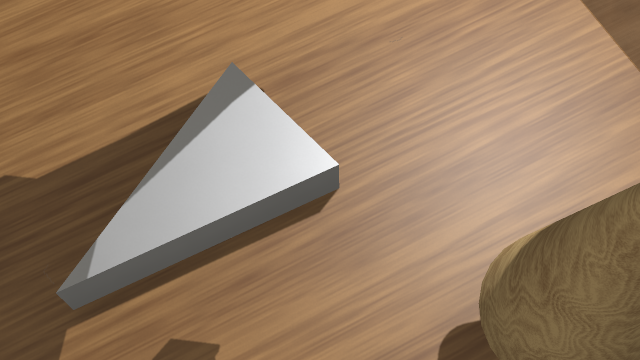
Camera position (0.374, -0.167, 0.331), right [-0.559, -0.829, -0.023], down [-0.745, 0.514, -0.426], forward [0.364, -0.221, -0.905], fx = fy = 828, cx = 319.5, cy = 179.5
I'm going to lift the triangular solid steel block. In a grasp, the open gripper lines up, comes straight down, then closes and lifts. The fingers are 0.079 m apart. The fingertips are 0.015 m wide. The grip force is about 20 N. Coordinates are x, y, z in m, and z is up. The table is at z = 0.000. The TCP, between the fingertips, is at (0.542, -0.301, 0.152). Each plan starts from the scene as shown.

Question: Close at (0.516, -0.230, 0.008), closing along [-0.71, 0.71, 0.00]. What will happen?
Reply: It slips out of the fingers as they lift.

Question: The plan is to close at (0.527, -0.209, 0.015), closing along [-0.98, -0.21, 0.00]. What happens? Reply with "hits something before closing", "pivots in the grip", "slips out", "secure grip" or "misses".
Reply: secure grip

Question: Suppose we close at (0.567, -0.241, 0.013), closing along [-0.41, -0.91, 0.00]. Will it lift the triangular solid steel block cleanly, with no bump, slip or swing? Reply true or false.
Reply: false
